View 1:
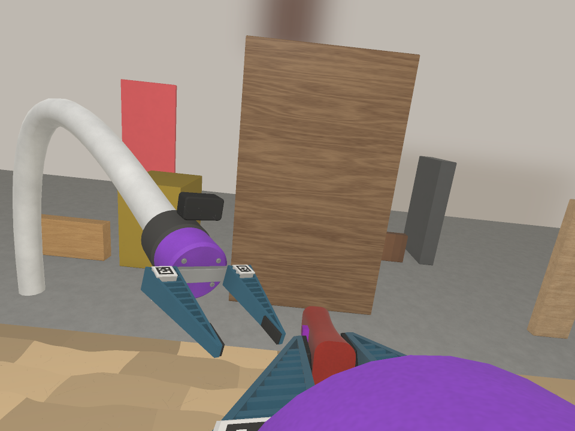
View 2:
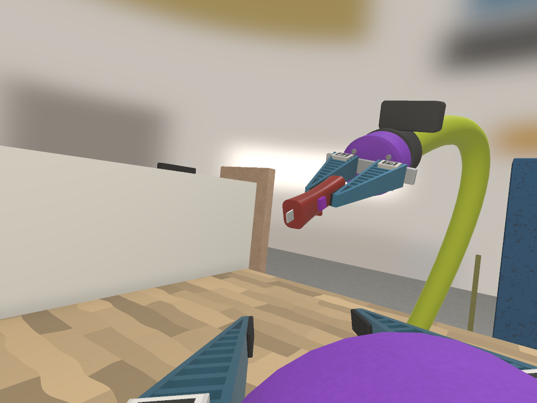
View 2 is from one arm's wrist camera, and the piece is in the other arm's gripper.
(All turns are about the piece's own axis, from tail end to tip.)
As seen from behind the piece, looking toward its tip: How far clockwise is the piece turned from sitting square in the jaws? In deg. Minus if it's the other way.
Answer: +10
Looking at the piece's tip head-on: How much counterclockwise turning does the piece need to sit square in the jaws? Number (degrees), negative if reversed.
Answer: -10
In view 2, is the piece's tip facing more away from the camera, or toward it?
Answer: toward
